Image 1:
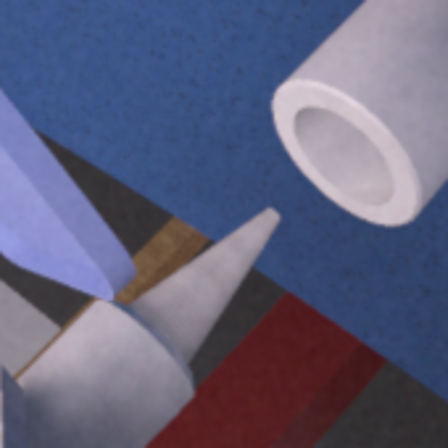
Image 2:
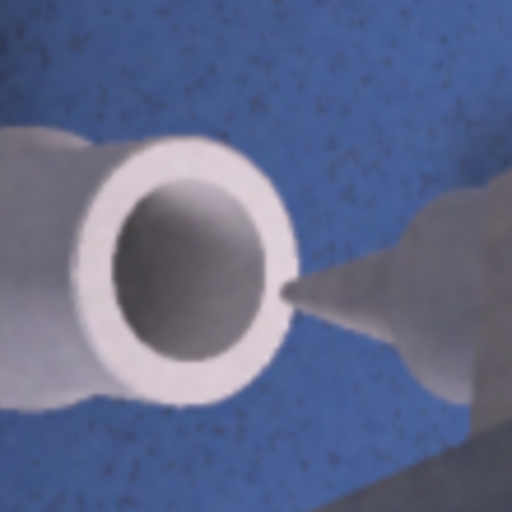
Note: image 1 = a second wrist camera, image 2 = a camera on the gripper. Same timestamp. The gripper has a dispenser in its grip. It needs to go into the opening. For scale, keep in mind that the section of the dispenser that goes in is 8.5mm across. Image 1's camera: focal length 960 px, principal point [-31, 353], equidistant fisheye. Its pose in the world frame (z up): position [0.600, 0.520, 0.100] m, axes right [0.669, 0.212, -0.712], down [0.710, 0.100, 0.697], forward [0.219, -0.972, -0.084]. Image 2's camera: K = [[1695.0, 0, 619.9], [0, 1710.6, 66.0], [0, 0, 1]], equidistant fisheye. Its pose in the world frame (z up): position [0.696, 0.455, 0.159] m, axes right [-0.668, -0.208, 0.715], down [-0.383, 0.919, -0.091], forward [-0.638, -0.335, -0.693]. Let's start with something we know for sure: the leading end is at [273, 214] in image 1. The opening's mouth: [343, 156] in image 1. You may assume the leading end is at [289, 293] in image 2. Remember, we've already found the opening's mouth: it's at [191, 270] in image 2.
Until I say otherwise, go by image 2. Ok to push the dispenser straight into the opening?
Yes. It's lined up and straight, so push it straight in.
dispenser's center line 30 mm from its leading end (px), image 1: [68, 425]
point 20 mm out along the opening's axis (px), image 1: [223, 284]
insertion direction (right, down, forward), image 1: [0.71, -0.70, 0.08]
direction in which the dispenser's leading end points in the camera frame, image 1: [0.71, -0.70, 0.08]
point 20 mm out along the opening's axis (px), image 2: [349, 271]
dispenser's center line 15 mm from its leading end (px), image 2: [424, 295]
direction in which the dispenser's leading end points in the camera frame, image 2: [-0.71, 0.09, 0.69]
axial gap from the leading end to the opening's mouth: 11 mm
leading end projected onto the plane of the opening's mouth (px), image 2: [205, 291]
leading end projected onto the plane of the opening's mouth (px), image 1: [339, 144]
